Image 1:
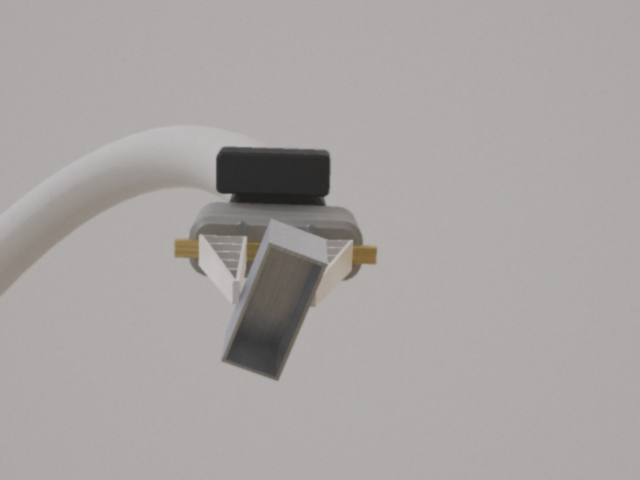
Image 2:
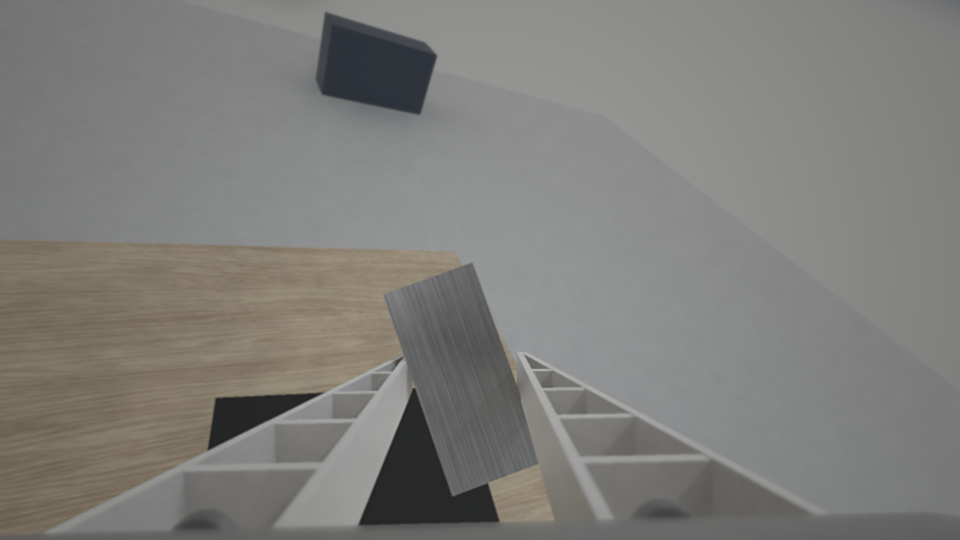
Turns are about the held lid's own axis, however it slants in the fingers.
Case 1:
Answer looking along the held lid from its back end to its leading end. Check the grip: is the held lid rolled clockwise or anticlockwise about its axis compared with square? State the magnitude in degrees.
19 deg anticlockwise
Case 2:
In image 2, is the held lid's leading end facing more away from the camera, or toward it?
away
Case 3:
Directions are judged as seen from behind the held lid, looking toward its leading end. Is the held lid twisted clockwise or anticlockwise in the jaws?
anticlockwise
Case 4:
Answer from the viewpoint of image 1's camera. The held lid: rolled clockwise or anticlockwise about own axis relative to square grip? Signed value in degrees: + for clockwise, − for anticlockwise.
19
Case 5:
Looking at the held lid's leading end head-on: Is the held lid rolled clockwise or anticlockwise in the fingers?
clockwise
